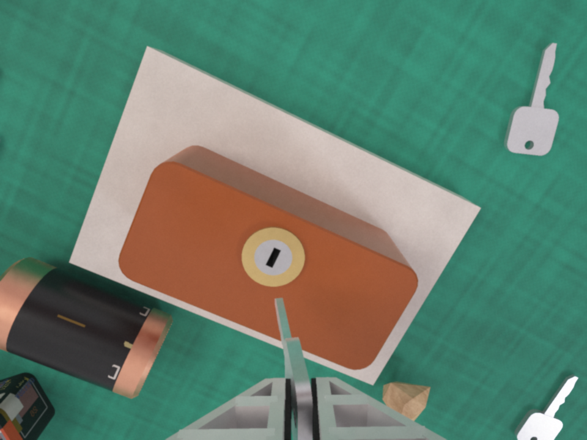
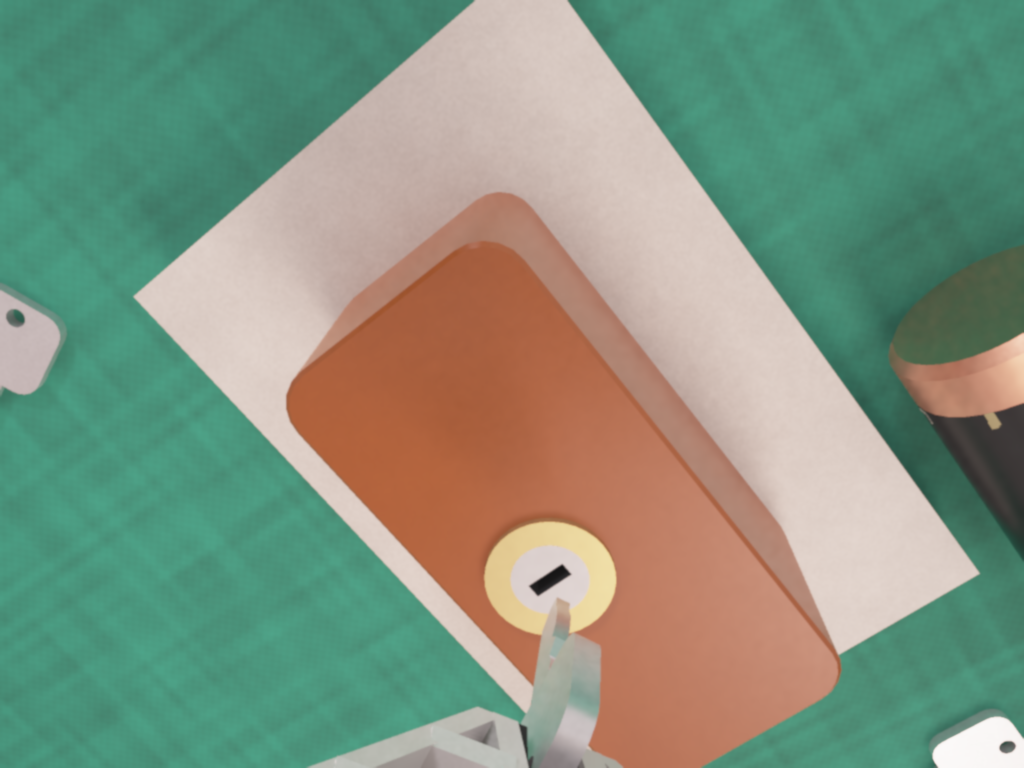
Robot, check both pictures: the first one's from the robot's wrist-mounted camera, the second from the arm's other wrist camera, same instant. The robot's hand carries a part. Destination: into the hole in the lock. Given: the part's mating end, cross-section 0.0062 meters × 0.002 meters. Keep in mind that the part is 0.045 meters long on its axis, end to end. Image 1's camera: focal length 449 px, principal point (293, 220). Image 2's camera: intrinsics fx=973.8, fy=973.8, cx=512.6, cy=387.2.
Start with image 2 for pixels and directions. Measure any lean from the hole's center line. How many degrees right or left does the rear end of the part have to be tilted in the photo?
3.1° right.
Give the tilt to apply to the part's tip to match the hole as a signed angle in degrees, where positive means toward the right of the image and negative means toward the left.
-3.1°
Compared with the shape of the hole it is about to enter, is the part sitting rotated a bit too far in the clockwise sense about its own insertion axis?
No
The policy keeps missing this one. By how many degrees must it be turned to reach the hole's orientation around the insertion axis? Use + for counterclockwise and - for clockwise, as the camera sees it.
-26.7°
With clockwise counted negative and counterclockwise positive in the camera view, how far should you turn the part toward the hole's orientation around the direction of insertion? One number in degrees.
-26.7°
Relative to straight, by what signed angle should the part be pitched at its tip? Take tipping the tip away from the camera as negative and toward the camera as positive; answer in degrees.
+10.5°
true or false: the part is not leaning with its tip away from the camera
false
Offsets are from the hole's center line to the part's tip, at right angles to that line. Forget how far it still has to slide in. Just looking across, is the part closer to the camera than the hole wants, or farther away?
closer
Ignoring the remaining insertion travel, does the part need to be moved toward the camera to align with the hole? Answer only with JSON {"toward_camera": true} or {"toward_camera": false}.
{"toward_camera": false}
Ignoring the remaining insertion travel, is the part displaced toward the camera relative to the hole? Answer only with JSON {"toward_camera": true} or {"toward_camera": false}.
{"toward_camera": true}
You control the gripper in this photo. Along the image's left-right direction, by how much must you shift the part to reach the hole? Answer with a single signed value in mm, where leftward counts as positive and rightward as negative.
+1.5 mm
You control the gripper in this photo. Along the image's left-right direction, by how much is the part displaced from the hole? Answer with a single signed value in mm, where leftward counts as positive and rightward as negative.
-1.5 mm
